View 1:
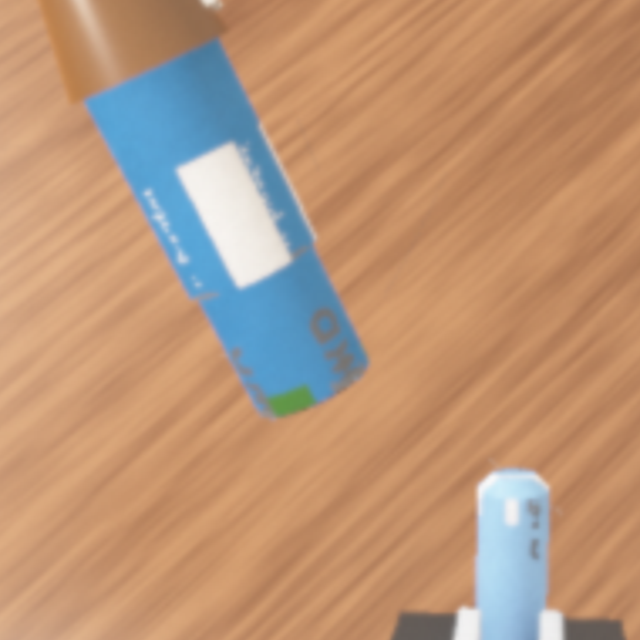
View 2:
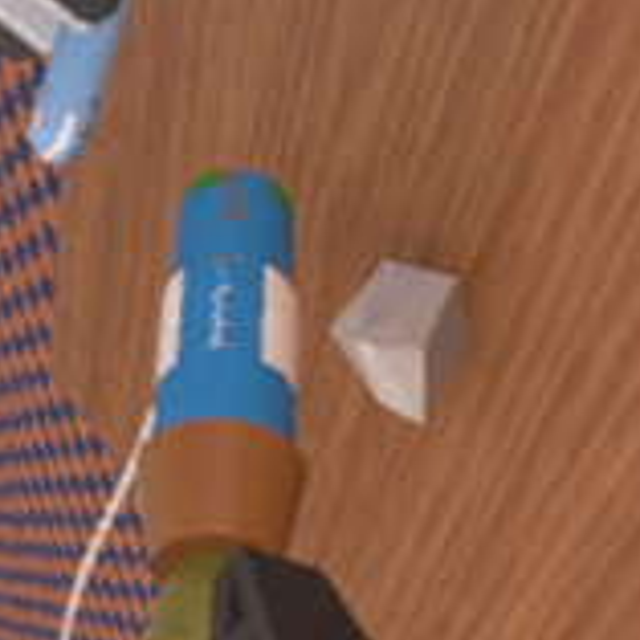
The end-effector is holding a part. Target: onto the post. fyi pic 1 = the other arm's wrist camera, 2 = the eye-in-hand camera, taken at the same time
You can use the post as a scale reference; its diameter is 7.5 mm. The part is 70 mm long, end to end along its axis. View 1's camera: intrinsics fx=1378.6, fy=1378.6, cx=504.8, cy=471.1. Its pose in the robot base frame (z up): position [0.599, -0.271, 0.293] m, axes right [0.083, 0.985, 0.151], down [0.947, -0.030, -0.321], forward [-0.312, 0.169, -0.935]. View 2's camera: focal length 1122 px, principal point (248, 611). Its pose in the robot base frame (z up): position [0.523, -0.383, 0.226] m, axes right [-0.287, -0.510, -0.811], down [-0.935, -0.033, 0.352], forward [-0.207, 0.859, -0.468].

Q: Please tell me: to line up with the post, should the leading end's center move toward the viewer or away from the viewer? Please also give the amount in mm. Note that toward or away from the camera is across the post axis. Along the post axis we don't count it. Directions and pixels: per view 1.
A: 15.4 mm toward

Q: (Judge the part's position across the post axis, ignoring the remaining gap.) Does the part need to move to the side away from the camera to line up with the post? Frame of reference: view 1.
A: No

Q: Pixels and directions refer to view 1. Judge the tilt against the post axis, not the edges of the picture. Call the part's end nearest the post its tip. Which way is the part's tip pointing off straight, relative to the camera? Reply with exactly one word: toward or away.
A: away

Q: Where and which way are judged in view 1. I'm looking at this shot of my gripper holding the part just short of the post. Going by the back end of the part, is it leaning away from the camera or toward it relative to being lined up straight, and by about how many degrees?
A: Toward the camera, 5.2°

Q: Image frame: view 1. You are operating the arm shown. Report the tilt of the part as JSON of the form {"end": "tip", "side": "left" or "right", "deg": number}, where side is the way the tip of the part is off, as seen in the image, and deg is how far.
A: {"end": "tip", "side": "right", "deg": 24.7}

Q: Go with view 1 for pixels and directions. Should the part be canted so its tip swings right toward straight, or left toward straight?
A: Left

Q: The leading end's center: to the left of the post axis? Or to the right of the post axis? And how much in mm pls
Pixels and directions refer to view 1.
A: 21.5 mm left

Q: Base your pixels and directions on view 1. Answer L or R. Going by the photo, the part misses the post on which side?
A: L
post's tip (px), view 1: (514, 474)
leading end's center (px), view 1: (315, 388)
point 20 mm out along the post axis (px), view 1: (519, 283)
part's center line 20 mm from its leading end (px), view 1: (232, 227)
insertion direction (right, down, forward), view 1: [-0.02, 0.96, 0.29]
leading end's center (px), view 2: (235, 213)
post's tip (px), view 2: (54, 155)
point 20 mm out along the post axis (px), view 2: (12, 302)
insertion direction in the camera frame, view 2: [0.24, -0.96, 0.11]
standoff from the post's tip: 5.4 mm
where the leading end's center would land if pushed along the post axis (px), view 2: (246, 171)
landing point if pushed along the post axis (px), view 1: (316, 433)
